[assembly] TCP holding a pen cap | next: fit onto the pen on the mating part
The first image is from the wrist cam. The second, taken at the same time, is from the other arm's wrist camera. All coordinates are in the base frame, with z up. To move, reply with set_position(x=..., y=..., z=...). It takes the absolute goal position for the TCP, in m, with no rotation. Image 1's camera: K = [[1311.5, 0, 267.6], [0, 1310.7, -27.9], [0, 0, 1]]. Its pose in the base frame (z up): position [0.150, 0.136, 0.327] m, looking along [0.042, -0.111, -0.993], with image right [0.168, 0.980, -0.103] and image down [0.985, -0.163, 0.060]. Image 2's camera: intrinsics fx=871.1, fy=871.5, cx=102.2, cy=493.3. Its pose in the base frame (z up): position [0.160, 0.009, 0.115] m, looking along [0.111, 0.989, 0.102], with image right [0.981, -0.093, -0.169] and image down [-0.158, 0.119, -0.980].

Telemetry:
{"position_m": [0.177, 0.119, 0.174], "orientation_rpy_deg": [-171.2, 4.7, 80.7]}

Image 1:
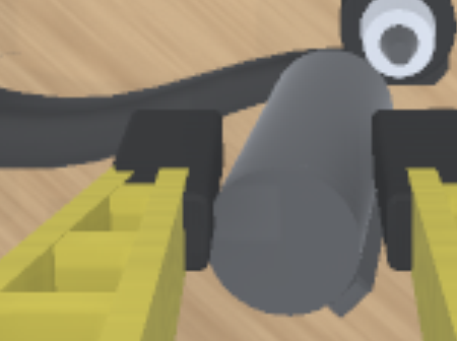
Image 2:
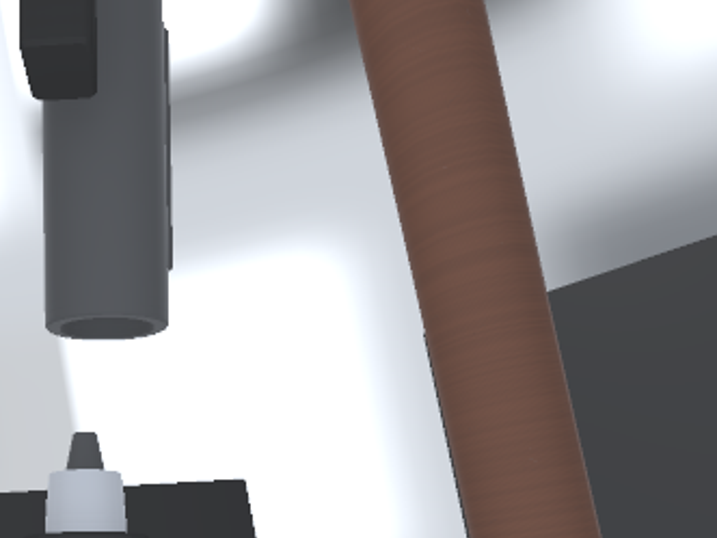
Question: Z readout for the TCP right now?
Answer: 0.174 m
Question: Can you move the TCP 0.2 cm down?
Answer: set_position(x=0.177, y=0.119, z=0.172)
